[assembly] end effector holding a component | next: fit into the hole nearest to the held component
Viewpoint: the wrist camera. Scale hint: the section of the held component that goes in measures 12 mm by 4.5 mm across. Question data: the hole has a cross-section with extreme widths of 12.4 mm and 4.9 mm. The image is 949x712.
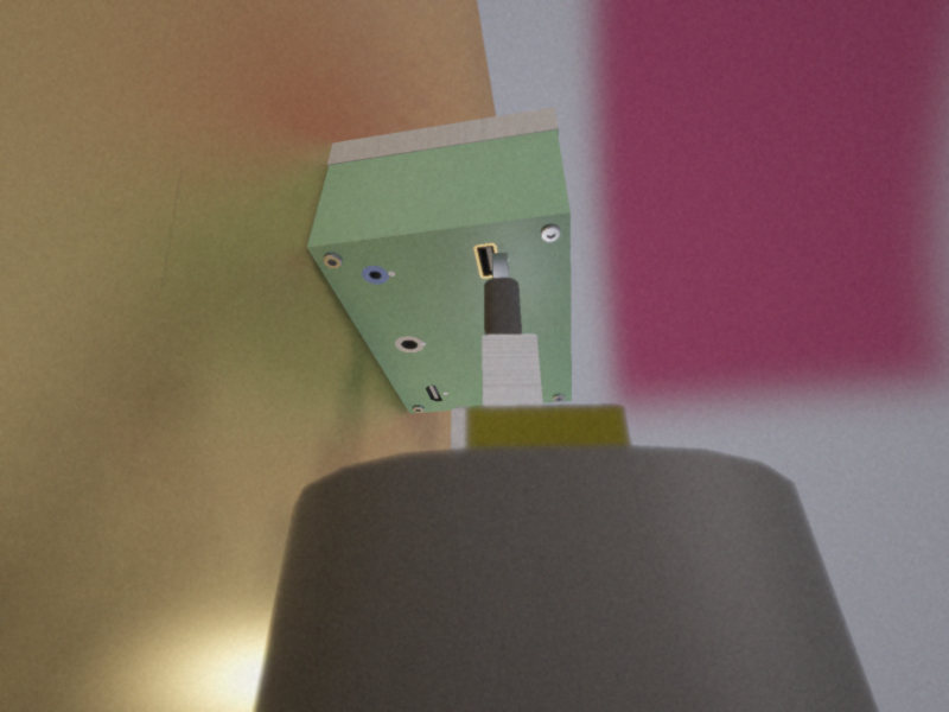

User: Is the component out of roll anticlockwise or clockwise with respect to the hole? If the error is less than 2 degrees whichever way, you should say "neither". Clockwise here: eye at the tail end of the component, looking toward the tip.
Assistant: clockwise
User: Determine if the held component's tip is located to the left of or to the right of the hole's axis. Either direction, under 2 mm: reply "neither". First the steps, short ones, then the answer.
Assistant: Tip at [499, 267], hole at [487, 261]
Gap along the axis ≈ 2.7 mm
Pushed straight in, it lands at [499, 260]
Its miss has a component of 11.5 px to the right
Scale that way ≈ 3.4 px/mm
Offset = 11.5 / 3.4 = 3.4 mm
So: right
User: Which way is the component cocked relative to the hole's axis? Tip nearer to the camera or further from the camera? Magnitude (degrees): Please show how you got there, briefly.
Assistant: Tip at [499, 267]
20 mm back along its center line: [501, 321]
If it were straight, that would be at [501, 321]
The difference has a component of 0.0 px further from the camera
At about 2.28 px/mm, that's 0.0 / 2.28 = 0.0 mm
Its tail end leans asin(0.0 / 20) = 0° that way
So: 0 degrees
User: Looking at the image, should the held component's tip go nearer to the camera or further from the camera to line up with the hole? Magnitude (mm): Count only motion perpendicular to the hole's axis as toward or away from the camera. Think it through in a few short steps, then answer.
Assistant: Tip at [499, 267], hole at [487, 261]
Gap along the axis ≈ 2.7 mm
Pushed straight in, it lands at [499, 260]
Its miss has a component of 0.8 px nearer to the camera
Scale that way ≈ 2.43 px/mm
Offset = 0.8 / 2.43 = 0.3 mm
So: further, 0.3 mm
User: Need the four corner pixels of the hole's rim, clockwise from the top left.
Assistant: [476, 247], [493, 244], [498, 274], [482, 276]
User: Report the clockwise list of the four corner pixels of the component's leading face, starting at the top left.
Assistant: [491, 252], [508, 251], [506, 280], [492, 281]
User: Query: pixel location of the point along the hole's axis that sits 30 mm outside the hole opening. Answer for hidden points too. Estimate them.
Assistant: [489, 345]
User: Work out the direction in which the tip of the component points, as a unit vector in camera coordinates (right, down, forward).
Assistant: [0.00, -0.83, 0.55]
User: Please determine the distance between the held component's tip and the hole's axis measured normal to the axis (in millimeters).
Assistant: 3.4 mm
